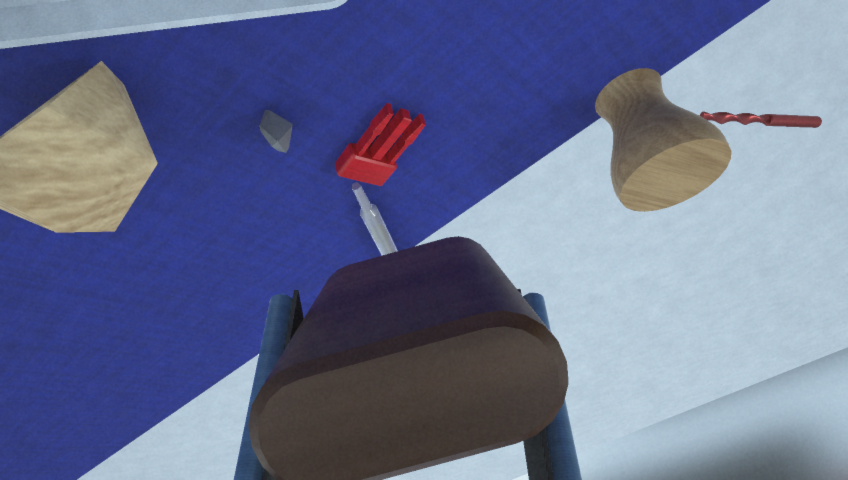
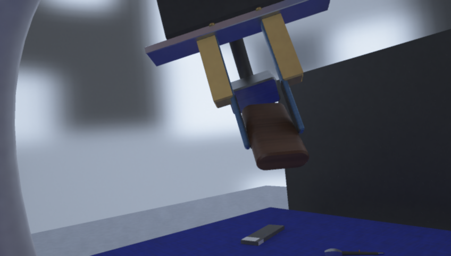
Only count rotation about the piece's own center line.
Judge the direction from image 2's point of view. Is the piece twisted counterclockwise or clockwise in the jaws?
Clockwise
